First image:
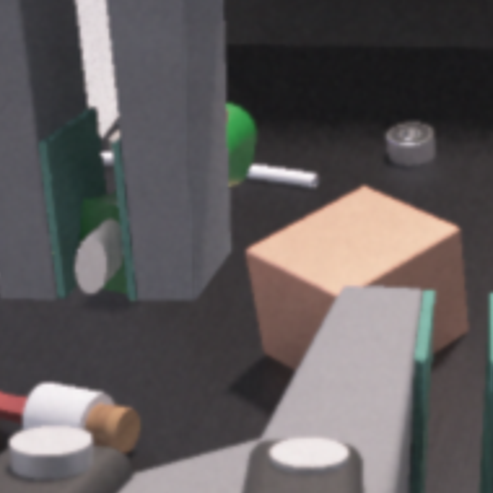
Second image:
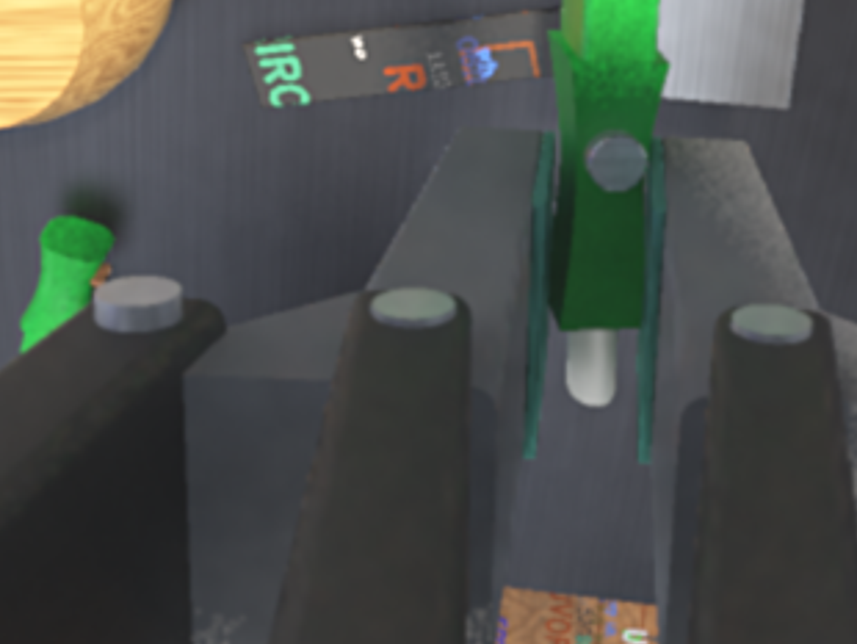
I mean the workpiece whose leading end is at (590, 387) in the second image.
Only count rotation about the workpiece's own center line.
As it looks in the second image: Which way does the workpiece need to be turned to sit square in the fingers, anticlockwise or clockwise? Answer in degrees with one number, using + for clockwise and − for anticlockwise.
+11
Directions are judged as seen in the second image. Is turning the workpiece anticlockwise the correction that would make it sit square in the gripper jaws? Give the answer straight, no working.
no
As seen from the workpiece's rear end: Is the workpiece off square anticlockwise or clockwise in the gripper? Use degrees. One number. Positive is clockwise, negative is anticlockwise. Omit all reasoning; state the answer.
-11
